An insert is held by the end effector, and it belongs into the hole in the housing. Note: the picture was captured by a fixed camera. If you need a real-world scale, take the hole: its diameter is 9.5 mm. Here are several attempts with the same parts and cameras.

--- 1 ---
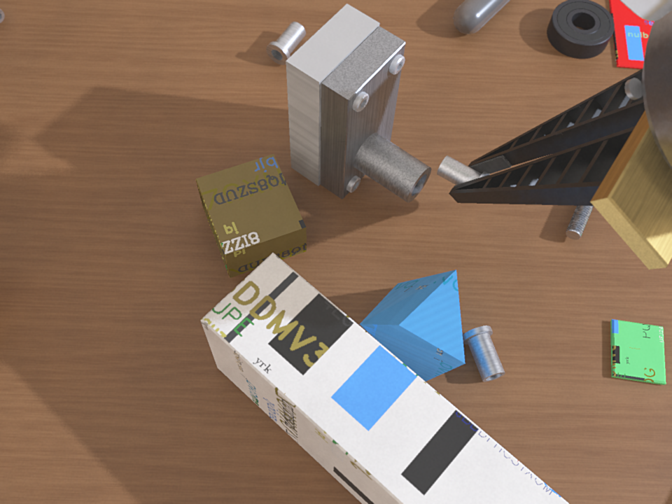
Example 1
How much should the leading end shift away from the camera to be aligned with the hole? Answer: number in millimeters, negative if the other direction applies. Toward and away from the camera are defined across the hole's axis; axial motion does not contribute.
-6.5
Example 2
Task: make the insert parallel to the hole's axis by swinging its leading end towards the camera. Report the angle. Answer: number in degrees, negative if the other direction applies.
-2
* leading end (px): (442, 165)
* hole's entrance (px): (419, 185)
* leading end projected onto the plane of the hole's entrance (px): (438, 162)
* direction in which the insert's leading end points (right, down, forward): [-0.83, -0.50, 0.24]
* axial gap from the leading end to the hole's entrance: 1.6 mm

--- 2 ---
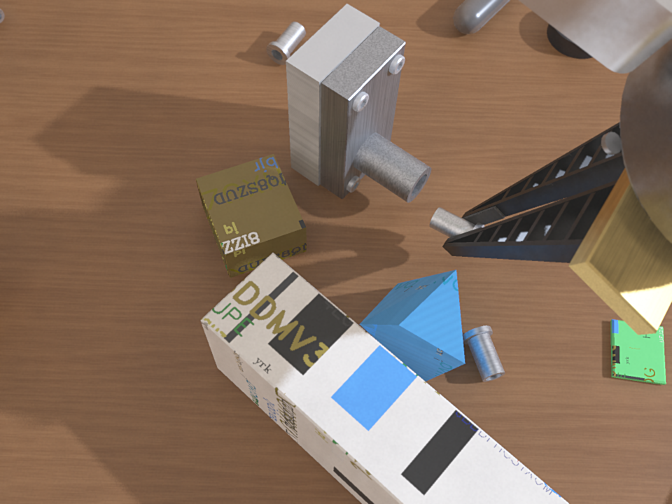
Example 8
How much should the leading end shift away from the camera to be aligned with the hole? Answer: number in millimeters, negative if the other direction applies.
3.3
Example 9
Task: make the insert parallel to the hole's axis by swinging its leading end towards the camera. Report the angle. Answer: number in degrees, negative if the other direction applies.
2
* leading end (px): (435, 217)
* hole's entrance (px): (419, 185)
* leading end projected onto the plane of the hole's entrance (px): (407, 198)
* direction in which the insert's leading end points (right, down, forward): [-0.83, -0.46, 0.30]
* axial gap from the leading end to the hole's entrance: 12.0 mm

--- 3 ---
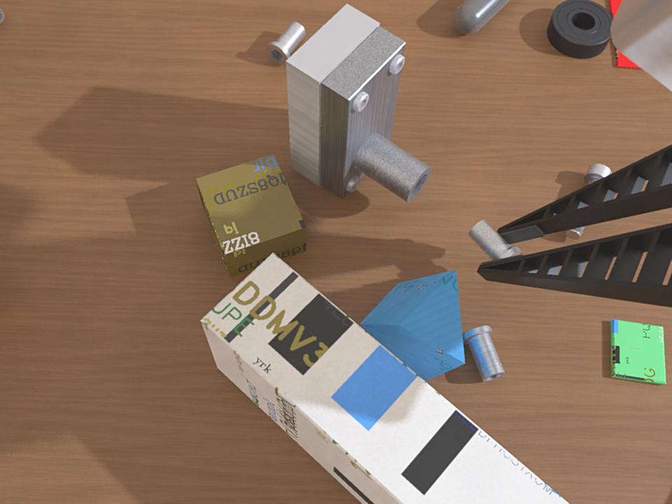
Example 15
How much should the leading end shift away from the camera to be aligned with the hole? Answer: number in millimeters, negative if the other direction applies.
-0.8
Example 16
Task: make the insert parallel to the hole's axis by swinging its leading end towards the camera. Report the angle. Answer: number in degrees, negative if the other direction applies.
7
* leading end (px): (476, 227)
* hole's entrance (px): (419, 185)
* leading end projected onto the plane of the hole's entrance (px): (417, 188)
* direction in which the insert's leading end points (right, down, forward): [-0.61, -0.71, 0.35]
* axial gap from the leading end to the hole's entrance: 25.8 mm

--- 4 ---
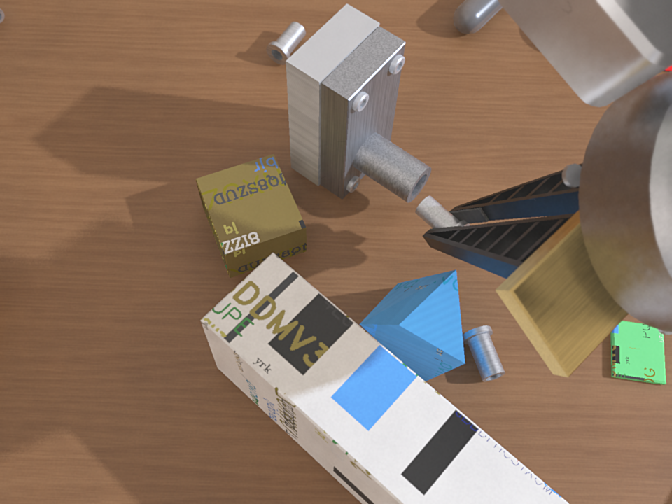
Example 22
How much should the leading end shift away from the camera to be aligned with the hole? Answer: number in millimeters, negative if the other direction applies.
10.1
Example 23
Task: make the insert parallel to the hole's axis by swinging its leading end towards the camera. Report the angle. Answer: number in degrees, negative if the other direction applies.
4
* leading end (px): (423, 204)
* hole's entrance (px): (419, 185)
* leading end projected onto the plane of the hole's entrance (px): (406, 193)
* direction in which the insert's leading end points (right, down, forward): [-0.69, -0.65, 0.32]
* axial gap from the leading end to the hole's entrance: 7.4 mm

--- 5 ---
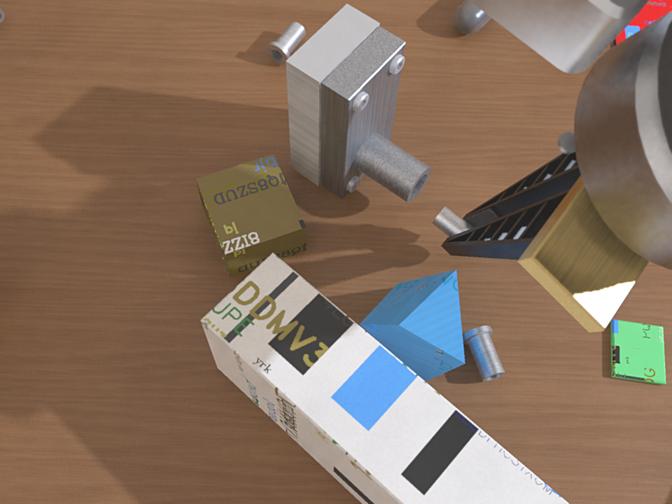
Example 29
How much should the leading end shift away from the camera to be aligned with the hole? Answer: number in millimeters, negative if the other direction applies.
1.0
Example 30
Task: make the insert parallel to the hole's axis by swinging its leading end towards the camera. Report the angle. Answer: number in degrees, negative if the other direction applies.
-8
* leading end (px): (438, 214)
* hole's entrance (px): (419, 185)
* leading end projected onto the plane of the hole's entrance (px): (411, 196)
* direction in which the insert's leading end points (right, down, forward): [-0.77, -0.62, 0.13]
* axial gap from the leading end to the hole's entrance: 12.3 mm

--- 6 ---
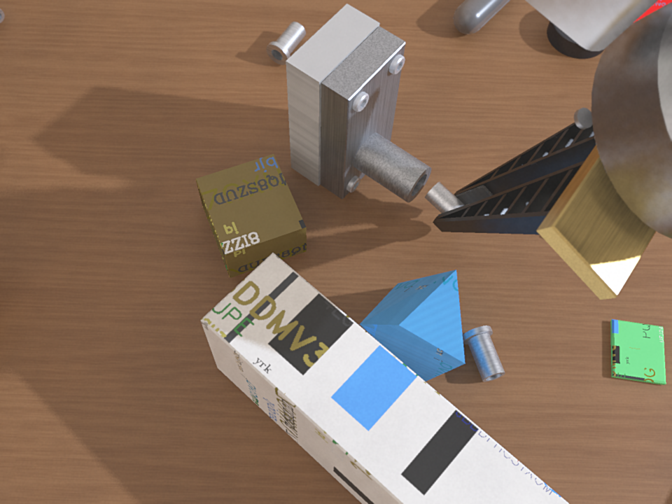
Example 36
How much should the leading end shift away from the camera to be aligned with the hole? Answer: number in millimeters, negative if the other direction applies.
-4.9
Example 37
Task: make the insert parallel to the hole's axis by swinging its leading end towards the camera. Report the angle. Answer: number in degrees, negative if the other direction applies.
-6
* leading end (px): (432, 189)
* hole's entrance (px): (419, 185)
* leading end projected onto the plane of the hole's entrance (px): (423, 184)
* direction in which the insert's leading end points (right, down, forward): [-0.71, -0.69, 0.13]
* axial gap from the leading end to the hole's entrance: 3.8 mm

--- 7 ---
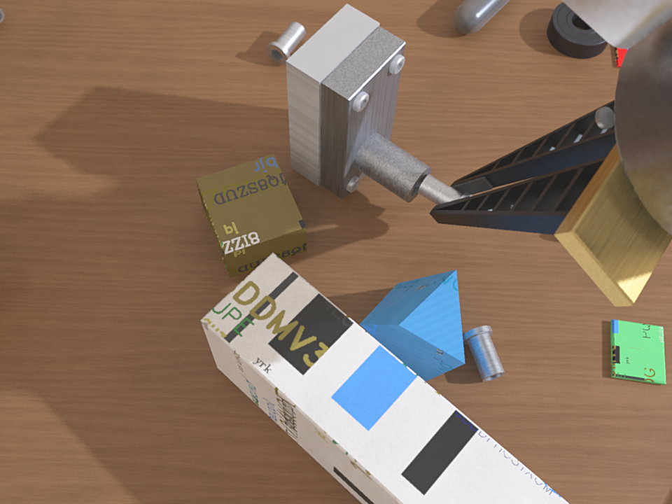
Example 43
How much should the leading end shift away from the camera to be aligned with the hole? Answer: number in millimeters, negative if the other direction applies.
2.3
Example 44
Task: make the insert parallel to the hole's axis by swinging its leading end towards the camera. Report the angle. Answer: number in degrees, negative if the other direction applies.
-1
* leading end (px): (424, 183)
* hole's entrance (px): (419, 185)
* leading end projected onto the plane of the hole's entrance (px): (420, 181)
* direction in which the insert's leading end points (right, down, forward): [-0.81, -0.53, 0.26]
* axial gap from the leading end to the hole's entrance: 1.7 mm

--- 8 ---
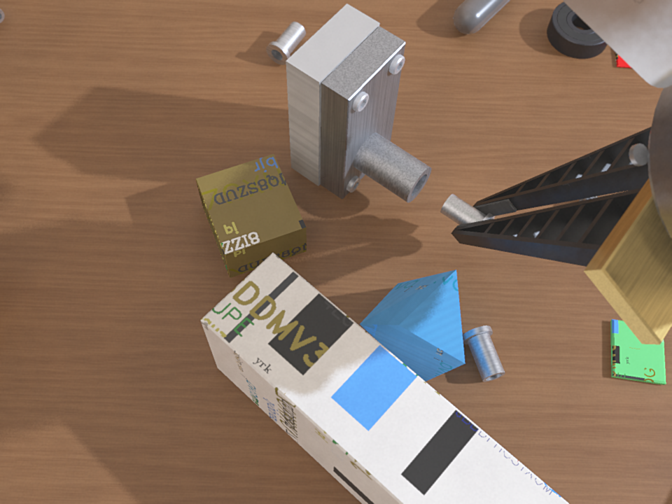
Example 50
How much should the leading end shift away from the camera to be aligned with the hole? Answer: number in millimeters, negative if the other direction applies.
0.0
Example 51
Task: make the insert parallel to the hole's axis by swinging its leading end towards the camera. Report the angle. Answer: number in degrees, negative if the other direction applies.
0
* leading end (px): (446, 203)
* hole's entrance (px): (419, 185)
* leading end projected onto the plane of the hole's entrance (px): (419, 185)
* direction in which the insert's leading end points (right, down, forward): [-0.79, -0.56, 0.27]
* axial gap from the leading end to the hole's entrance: 12.2 mm
